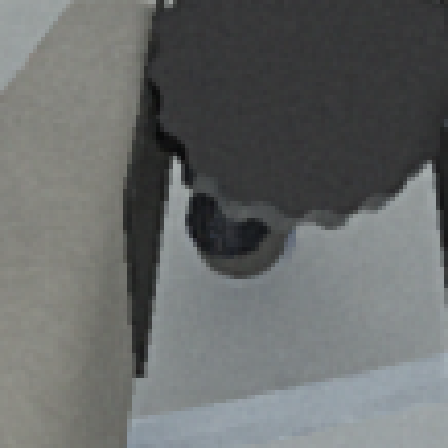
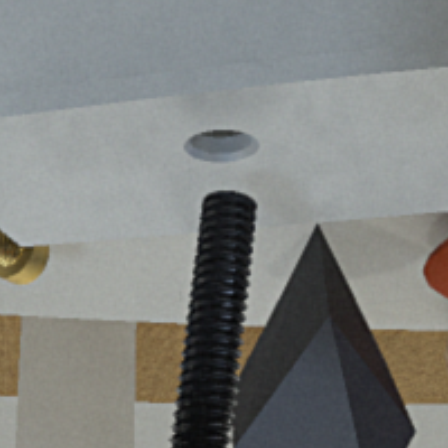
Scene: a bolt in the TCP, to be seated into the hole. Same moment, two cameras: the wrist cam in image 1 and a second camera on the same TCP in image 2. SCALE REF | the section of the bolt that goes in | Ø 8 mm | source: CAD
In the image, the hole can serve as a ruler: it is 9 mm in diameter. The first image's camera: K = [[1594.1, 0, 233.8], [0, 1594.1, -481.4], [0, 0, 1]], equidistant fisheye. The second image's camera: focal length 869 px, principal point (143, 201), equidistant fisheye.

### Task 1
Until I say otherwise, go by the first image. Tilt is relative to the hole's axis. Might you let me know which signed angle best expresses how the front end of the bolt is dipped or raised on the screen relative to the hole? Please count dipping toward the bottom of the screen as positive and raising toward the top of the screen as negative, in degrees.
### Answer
-5°

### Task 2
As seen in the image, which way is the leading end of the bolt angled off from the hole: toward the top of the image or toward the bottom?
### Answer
top

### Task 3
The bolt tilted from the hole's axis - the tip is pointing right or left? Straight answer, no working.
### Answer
Left

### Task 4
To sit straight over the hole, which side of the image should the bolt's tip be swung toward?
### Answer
Right

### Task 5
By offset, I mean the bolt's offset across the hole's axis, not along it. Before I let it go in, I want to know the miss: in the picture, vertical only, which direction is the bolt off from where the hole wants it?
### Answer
Down

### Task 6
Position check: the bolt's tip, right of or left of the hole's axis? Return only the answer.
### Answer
Left

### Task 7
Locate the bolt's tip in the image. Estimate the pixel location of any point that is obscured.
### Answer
(227, 219)

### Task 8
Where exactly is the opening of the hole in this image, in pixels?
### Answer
(240, 233)

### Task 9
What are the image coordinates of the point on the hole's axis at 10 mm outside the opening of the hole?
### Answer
(237, 207)

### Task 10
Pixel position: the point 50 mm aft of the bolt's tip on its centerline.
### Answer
(297, 83)

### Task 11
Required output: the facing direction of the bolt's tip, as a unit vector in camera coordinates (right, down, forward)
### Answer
[-0.09, 0.57, 0.81]

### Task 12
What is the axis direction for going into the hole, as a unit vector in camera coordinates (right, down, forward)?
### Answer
[0.04, 0.64, 0.76]

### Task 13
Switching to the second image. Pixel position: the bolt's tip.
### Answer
(230, 202)

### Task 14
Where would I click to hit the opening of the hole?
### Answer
(221, 146)

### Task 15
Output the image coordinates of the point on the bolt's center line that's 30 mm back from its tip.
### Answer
(204, 413)

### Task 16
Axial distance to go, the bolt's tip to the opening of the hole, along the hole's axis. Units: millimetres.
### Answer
9 mm

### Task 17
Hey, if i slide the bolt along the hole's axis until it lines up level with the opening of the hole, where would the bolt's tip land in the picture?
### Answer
(228, 143)

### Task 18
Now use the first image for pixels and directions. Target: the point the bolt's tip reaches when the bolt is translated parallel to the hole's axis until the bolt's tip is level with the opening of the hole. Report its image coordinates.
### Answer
(230, 242)

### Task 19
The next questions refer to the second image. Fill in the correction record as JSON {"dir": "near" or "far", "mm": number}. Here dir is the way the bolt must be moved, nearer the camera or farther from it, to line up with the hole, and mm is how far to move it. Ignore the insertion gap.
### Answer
{"dir": "far", "mm": 1}

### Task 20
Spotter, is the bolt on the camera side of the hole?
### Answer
Yes
